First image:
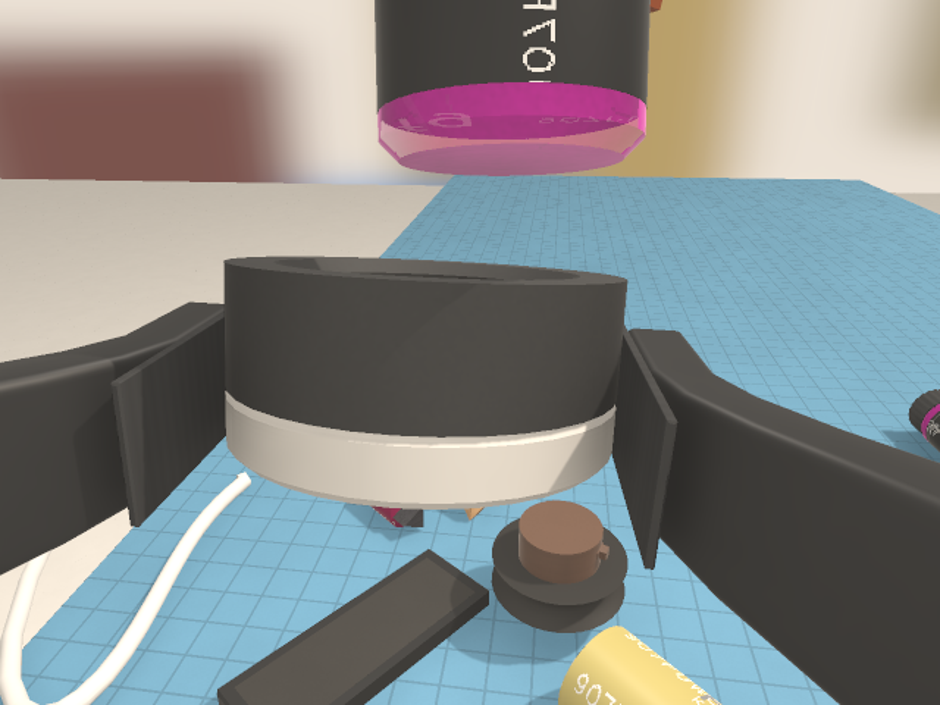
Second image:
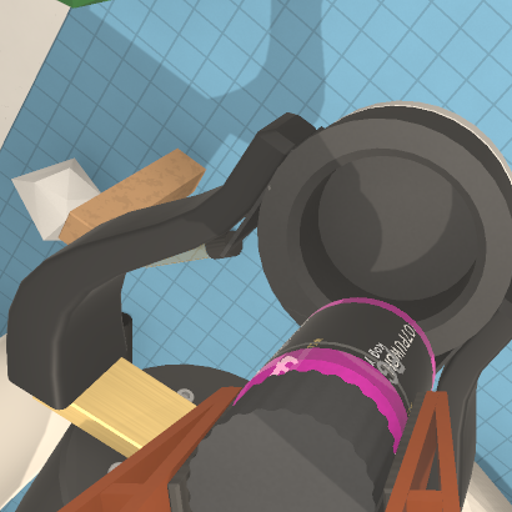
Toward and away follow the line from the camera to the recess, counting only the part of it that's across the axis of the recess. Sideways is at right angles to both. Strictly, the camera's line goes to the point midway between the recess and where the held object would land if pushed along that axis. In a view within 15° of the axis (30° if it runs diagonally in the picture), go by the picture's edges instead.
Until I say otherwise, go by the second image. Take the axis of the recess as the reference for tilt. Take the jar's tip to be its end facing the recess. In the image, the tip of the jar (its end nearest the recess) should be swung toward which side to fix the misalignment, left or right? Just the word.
left
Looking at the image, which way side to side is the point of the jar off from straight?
Right
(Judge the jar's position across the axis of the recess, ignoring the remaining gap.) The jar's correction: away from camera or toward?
Toward the camera.
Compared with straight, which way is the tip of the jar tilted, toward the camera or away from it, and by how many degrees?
Away from the camera, 2°
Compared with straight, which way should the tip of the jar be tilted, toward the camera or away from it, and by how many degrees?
Toward the camera, 2°
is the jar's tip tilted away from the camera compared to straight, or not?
yes
